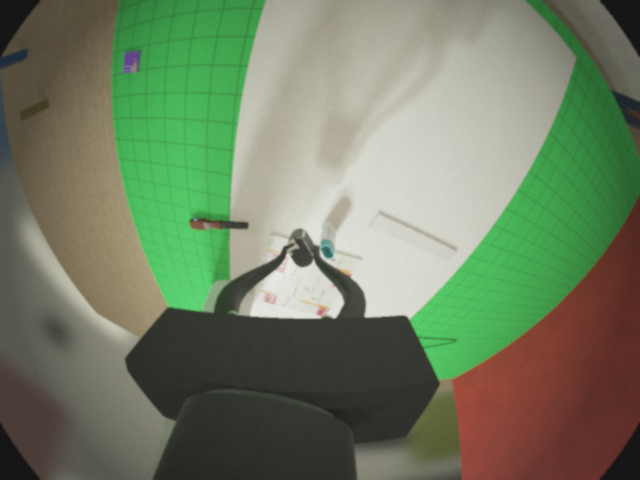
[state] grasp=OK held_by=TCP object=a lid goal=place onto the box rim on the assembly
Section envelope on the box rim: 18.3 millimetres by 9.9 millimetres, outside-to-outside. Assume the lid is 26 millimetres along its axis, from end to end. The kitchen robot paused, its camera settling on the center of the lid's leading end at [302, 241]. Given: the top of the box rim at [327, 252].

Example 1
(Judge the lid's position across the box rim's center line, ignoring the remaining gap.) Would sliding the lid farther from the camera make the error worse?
No
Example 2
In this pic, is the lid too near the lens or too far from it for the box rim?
Too near
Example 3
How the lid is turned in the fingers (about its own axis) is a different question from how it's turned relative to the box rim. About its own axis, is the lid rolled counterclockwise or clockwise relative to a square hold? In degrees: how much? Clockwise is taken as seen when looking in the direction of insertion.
counterclockwise, 29°
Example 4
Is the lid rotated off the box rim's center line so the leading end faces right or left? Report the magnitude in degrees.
left, 2°
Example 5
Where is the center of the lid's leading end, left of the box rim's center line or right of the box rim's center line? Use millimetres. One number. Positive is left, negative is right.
22.7
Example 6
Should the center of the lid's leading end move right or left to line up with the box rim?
right
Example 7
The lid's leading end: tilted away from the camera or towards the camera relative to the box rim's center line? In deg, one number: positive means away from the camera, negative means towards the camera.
21
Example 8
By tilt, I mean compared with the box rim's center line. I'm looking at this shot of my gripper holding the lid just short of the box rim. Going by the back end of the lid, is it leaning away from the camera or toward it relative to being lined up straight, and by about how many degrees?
Toward the camera, 21°
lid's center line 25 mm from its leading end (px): [300, 252]
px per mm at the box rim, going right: 1.1
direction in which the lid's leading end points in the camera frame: [0.00, -0.33, 0.94]
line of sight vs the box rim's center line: 43°
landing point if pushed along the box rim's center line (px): [303, 234]
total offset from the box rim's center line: 28.3 mm
